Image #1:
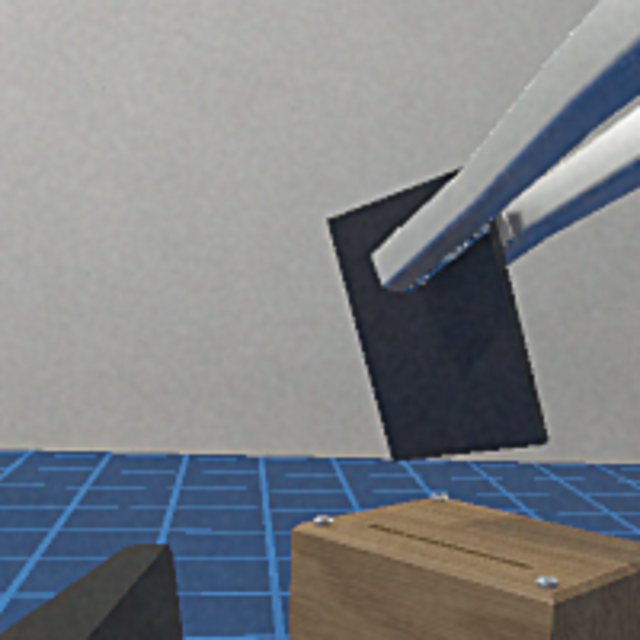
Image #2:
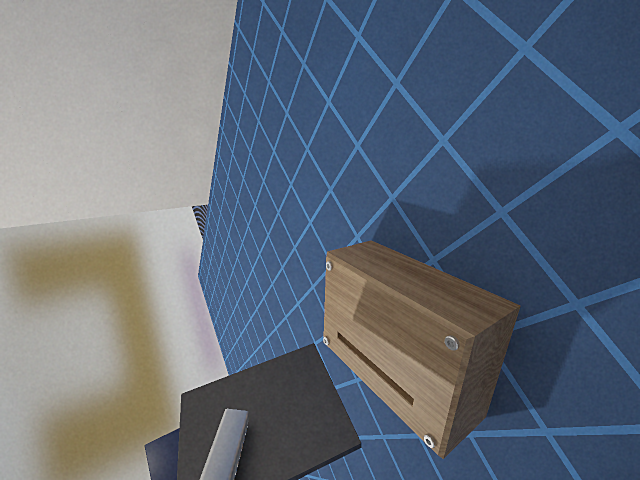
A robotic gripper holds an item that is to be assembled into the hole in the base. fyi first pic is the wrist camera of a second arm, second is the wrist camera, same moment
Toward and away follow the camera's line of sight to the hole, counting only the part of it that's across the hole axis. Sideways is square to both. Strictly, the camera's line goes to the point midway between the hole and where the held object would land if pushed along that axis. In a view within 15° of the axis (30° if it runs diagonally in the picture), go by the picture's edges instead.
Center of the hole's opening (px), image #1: (447, 544)
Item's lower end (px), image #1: (465, 452)
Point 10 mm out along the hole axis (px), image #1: (449, 504)
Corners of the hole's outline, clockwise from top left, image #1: (367, 526), (377, 524), (536, 565), (527, 568)
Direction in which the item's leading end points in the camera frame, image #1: [0.25, 0.95, 0.19]
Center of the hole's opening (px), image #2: (369, 363)
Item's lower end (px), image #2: (334, 386)
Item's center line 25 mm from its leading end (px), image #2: (276, 411)
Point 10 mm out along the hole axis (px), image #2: (353, 373)
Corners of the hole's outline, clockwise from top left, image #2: (337, 331), (413, 399), (412, 405), (337, 337)
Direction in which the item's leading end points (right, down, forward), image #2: [0.93, -0.27, 0.26]
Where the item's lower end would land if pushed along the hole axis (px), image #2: (373, 364)
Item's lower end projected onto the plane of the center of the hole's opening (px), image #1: (459, 545)

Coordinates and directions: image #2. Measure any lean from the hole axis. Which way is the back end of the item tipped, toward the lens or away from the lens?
Away from the lens

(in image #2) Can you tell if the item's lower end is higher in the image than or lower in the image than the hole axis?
Lower

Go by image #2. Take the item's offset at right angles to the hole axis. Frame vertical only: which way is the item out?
Toward the bottom

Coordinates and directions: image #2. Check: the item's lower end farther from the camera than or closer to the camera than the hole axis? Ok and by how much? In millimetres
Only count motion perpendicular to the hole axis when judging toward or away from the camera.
2.9 mm closer

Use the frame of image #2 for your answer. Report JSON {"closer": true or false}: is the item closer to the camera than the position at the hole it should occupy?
{"closer": true}

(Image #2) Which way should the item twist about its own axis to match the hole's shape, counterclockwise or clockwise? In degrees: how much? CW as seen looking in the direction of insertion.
3° counterclockwise

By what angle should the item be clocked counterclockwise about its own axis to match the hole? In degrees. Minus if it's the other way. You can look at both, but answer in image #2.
+3

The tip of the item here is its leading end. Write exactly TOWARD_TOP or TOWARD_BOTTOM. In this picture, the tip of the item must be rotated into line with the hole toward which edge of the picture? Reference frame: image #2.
TOWARD_TOP

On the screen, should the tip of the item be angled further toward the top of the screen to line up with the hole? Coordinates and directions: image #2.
Yes

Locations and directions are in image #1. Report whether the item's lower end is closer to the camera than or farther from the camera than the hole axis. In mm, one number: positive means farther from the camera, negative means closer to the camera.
-0.1
